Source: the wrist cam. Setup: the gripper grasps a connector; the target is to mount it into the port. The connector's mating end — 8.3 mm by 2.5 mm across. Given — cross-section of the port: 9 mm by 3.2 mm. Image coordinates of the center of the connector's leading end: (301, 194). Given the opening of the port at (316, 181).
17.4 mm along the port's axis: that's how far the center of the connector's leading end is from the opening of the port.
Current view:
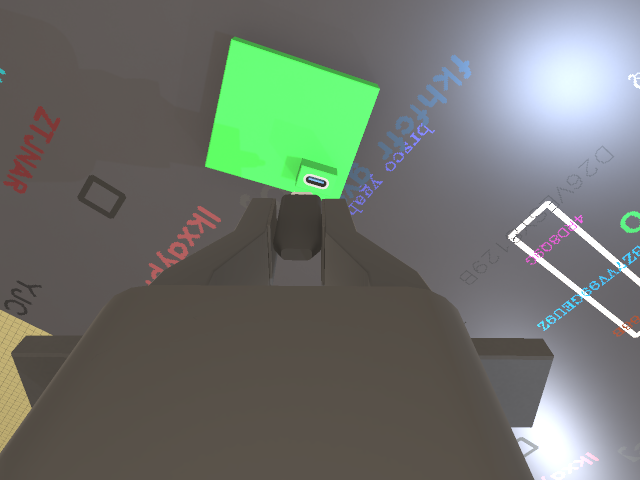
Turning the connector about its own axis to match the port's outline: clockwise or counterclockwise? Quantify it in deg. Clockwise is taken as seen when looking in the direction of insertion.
17° clockwise
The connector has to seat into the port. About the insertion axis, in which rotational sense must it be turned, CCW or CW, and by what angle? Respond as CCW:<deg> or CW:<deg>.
CW:17
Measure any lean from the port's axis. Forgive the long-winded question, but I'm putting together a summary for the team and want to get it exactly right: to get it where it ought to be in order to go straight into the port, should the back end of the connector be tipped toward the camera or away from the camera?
Away
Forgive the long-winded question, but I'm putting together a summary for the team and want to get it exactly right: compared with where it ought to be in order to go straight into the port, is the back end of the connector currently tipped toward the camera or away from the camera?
Toward
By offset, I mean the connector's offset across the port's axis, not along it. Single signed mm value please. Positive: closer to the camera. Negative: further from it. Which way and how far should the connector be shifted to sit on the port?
-1.4
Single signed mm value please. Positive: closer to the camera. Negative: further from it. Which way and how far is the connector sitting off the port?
1.4
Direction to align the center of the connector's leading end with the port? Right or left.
right
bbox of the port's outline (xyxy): [305, 176, 326, 187]
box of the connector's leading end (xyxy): [291, 191, 312, 197]
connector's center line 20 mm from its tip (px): (299, 216)
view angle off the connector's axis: 22°
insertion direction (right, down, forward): [0.00, -0.49, 0.87]
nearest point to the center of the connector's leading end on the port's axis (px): (315, 198)
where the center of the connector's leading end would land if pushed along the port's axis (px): (303, 177)
